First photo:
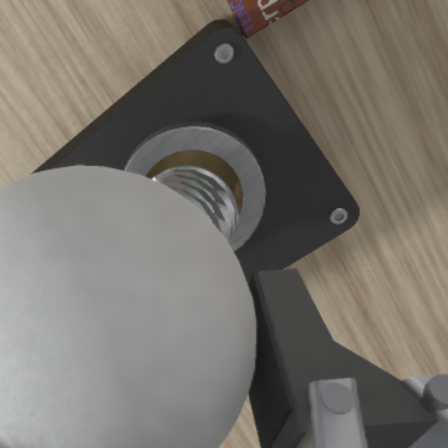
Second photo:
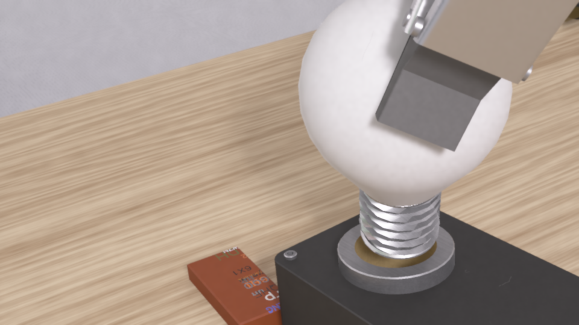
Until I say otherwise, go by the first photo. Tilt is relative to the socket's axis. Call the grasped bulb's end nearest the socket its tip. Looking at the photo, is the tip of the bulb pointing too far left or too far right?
It's pointing too far right.

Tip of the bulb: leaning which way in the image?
Right

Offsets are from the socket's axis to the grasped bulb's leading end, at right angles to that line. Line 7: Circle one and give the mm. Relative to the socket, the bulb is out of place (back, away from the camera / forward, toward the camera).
Back, away from the camera, 1 mm

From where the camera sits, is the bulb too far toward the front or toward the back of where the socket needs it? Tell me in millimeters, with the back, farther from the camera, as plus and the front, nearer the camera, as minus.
+1 mm
